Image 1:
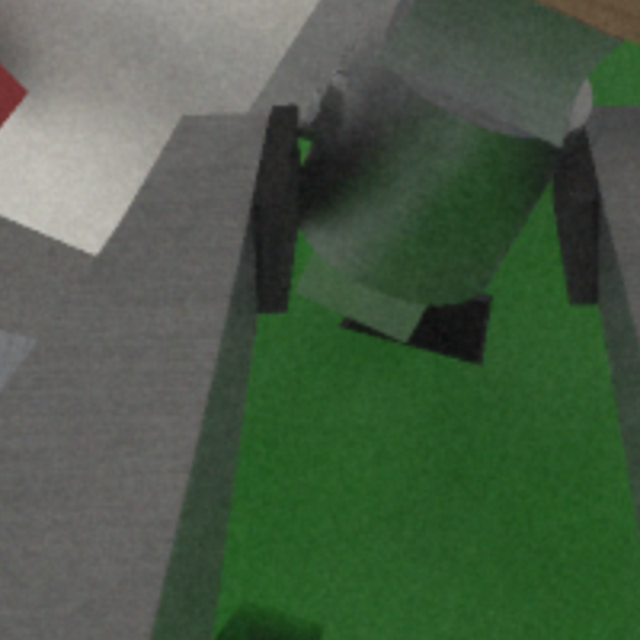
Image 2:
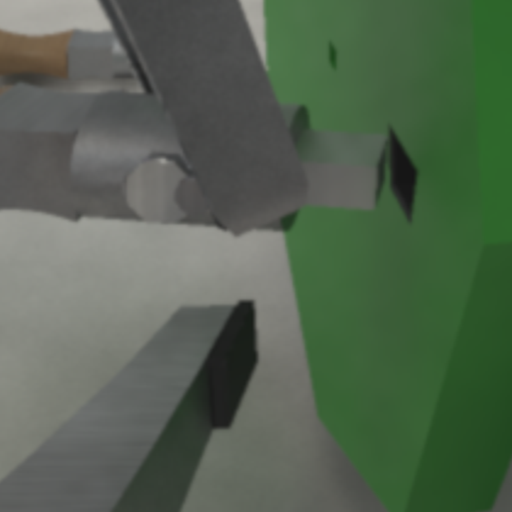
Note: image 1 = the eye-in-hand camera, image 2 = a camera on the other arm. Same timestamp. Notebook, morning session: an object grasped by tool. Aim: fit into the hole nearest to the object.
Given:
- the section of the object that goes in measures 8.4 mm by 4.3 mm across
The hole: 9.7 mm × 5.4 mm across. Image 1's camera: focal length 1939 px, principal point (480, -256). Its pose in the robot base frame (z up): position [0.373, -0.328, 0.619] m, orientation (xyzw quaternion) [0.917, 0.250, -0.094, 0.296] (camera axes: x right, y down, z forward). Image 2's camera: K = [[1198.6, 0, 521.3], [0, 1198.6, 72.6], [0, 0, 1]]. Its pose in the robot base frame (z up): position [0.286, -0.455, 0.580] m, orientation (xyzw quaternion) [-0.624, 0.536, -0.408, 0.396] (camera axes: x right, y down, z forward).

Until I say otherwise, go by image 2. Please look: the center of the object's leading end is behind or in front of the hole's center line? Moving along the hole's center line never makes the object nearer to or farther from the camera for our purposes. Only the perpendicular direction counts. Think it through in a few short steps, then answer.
Image 2: tip at (381, 173), hole at (401, 176)
Image 1: tip at (358, 294), hole at (424, 313)
Let g be the gap along the axis, d the offset away from image 2's camera, and s the offset downward in image 2
s ≈ -0.4 mm
In image 2 it looks 1.8 mm out along the axis: 0.97 g + 0.24 d = 1.8
In image 1 it looks -4.5 mm across the axis (right is positive): 0.99 d - 0.1 s = -4.5
Solving: g = 3.0 mm, d = -4.6 mm
So: In front

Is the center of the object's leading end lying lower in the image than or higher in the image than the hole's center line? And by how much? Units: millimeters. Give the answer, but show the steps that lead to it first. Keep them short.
Tip at (381, 173), hole at (401, 176)
Gap along the axis ≈ 3.0 mm
Pushed straight in, it lands at (413, 170)
Its miss has a component of 4.6 px toward the top of the picture
Scale that way ≈ 10.9 px/mm
Offset = 4.6 / 10.9 = 0.4 mm
So: Higher, 0.4 mm

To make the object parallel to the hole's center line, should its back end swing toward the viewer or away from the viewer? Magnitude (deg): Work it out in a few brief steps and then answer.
If it were straight, the object would be seen about 77° from end-on
It's seen about 96° from end-on
Its back end leans 96 - 77 = 19° away from the viewer, so its tip points toward the viewer
So: Toward, 19°

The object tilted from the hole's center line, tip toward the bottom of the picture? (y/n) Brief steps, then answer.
Tip at (381, 173)
30 mm back along its center line: (45, 149)
If it were straight, that would be at (18, 200)
The difference has a component of 52.2 px toward the top of the picture
At about 11.78 px/mm, that's 52.2 / 11.78 = 4.4 mm
Its back end leans asin(4.4 / 30) = 8° that way, so its tip points toward the bottom of the picture
So: Yes

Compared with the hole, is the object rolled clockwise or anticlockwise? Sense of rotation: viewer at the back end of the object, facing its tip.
Anticlockwise

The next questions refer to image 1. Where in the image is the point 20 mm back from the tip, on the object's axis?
(455, 111)

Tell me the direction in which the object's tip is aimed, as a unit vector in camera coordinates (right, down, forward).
[-0.34, 0.74, 0.58]

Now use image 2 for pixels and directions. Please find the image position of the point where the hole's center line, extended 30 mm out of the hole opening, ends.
(59, 202)

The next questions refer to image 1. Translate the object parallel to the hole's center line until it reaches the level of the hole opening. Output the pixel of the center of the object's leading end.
(359, 324)

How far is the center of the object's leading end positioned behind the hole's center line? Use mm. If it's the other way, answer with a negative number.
-0.8

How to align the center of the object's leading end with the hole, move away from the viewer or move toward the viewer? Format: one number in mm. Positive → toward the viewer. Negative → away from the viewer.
-0.8
